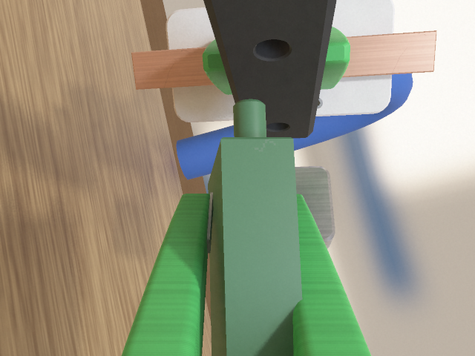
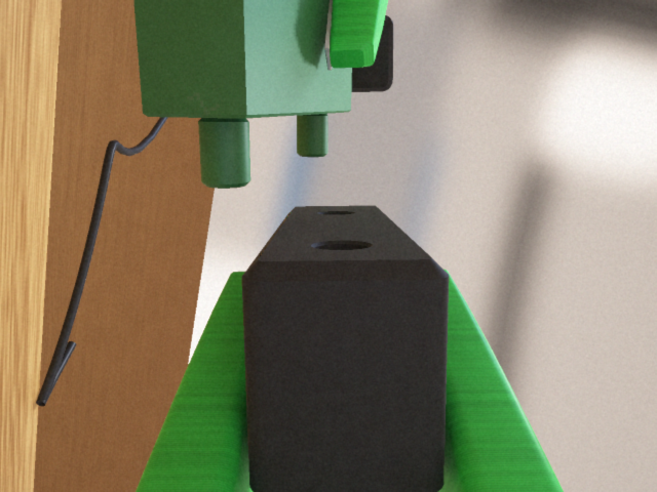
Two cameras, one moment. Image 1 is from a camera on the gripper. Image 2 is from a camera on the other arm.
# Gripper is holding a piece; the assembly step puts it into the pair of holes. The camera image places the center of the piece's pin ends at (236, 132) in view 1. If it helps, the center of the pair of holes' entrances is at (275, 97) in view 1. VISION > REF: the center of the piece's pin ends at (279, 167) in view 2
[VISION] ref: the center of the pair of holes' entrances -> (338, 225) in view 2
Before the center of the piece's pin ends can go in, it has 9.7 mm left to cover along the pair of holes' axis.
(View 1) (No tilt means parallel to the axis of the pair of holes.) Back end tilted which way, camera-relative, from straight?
Away from the camera.
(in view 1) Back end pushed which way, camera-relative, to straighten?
Toward the camera.
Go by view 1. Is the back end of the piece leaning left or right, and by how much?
Right, 2°
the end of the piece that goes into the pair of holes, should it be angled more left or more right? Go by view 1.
right
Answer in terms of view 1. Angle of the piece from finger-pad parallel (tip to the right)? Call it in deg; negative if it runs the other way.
-2
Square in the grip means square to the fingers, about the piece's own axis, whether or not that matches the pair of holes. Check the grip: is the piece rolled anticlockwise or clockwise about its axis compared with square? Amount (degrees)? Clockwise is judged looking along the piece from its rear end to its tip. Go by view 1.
6° clockwise
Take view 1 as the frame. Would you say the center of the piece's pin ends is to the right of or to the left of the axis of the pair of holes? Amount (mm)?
9.9 mm left
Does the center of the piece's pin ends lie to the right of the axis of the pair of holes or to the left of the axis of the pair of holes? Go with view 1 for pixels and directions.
Left
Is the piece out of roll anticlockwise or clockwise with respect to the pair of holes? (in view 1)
Clockwise
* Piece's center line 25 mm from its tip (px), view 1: (240, 232)
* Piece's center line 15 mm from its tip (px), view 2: (277, 73)
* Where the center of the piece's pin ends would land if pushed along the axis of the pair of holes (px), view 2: (280, 224)
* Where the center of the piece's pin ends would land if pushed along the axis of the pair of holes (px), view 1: (236, 96)
